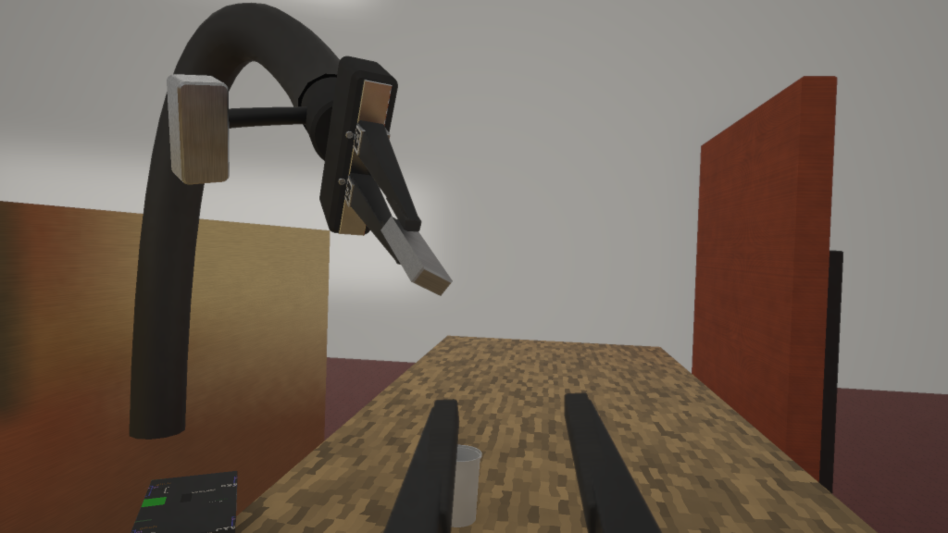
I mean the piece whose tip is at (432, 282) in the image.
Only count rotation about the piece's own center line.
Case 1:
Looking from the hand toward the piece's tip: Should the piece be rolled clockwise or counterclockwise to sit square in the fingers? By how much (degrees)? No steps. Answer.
25° clockwise
